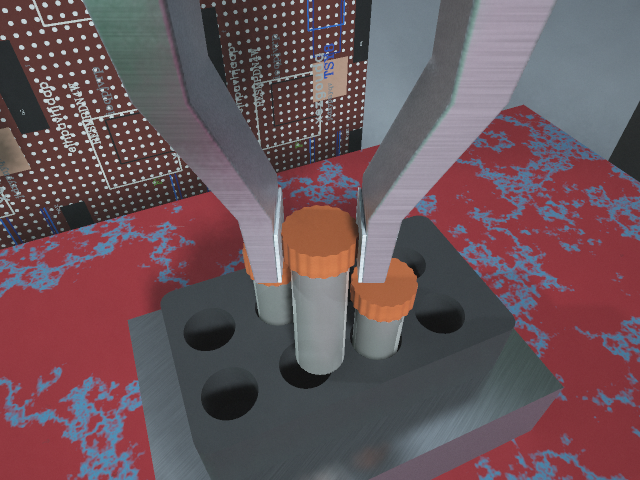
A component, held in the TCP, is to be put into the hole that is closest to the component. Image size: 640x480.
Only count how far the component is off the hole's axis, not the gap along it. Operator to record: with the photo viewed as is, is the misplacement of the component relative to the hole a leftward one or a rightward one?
Rightward
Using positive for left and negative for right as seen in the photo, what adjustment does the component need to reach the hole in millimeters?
+5.0 mm
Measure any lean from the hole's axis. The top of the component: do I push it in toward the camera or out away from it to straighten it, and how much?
In toward the camera, 3 degrees
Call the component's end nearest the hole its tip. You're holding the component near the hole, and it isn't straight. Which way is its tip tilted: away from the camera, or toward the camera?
toward
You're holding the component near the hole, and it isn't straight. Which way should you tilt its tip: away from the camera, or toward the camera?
away
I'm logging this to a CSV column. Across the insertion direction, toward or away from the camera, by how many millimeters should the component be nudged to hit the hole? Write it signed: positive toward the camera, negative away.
1.8
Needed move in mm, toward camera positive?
1.8 mm
